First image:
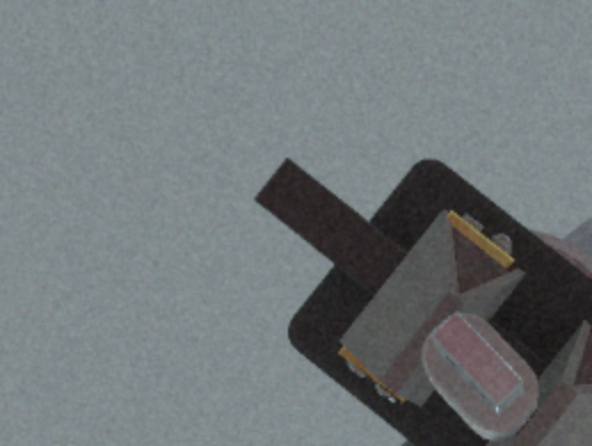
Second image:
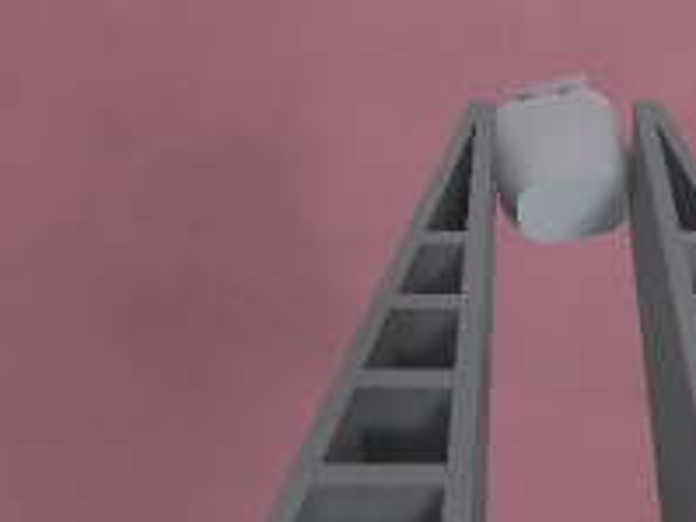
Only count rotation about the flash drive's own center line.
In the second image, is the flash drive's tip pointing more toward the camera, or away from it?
away
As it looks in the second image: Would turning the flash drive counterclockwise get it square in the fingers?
no
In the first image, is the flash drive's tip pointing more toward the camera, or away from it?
toward
